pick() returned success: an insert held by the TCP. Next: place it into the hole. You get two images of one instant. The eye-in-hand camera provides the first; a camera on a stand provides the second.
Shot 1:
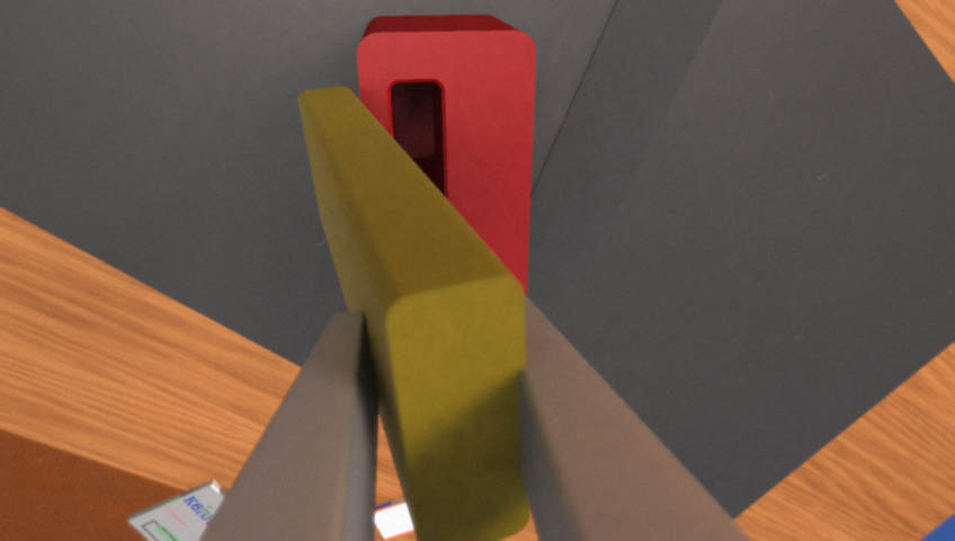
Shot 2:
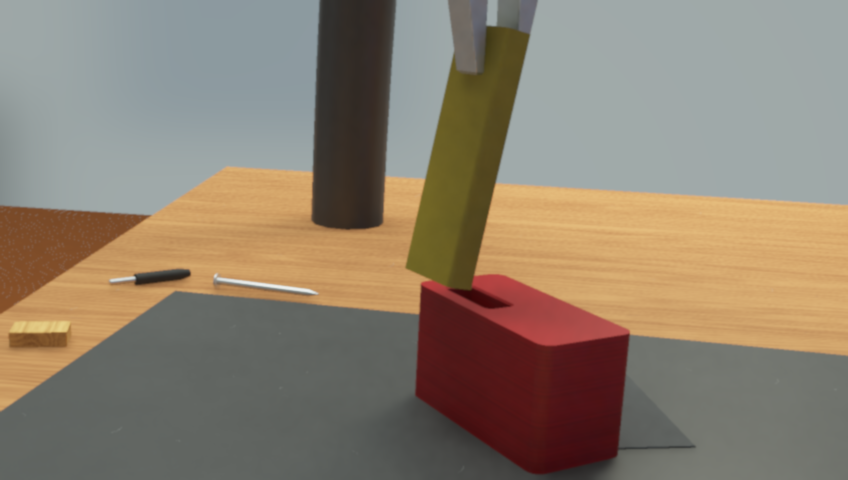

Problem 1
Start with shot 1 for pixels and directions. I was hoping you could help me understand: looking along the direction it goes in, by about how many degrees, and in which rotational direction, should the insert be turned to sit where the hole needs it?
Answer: 3° clockwise

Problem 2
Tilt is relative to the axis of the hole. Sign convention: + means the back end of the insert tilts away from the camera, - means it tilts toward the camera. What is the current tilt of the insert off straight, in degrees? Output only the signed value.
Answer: -2

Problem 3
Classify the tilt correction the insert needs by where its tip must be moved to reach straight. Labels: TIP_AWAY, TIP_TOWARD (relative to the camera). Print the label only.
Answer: TIP_TOWARD

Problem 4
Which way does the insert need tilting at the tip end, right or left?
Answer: Right

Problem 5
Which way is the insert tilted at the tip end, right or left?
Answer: Left

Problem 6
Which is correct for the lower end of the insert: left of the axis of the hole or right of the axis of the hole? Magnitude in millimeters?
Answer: Left, 23.6 mm

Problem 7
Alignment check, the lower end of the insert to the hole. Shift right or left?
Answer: Right
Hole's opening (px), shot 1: (418, 148)
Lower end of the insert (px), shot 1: (336, 158)
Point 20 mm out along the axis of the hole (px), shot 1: (421, 168)
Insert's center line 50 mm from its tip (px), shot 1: (365, 219)
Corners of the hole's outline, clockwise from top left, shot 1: (389, 83), (441, 81), (445, 207), (398, 209)
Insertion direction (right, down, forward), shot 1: [-0.12, -0.45, 0.88]
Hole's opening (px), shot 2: (478, 296)
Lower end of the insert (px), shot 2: (437, 278)
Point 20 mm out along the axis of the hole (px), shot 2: (481, 256)
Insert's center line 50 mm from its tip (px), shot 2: (460, 175)
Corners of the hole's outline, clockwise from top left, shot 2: (444, 287), (469, 284), (514, 305), (488, 308)
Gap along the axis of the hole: 10.9 mm
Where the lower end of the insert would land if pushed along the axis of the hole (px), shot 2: (436, 300)
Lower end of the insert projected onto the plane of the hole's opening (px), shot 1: (339, 147)

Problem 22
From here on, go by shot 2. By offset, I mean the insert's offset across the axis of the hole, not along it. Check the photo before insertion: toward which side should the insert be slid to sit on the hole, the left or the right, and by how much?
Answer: The right, 20.4 mm

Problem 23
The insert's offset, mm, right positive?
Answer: -20.4 mm
